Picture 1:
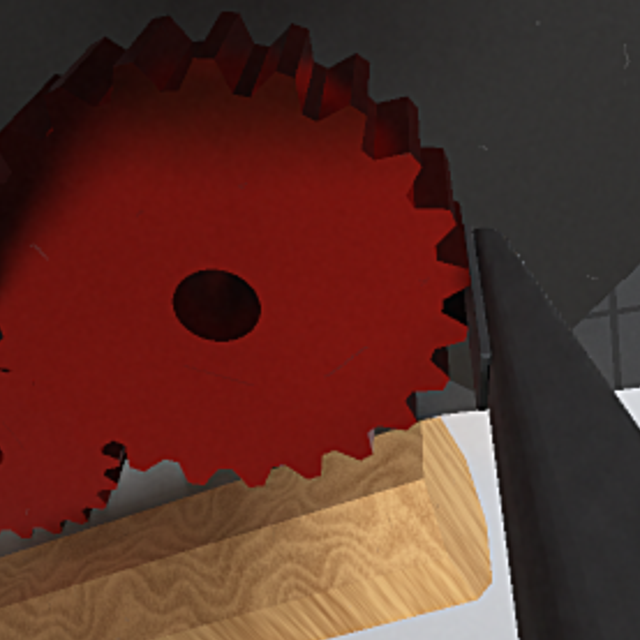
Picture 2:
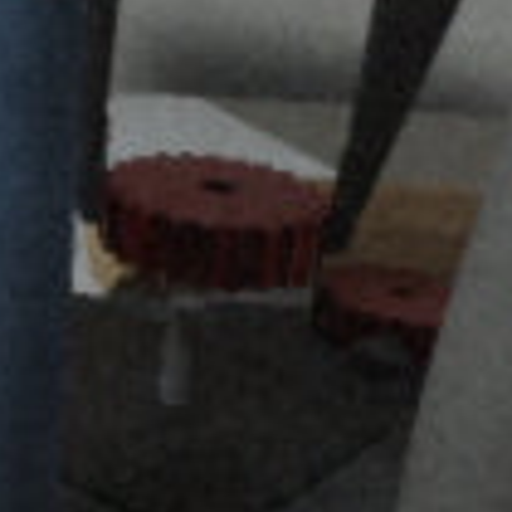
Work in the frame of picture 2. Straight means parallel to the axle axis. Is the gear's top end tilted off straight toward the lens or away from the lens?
Toward the lens, 4 degrees.
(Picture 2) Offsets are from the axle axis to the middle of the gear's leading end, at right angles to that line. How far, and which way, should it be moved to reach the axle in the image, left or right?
3 mm left
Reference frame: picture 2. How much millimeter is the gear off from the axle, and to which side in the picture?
3 mm to the right
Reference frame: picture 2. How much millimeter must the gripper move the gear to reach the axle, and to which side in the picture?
3 mm to the left
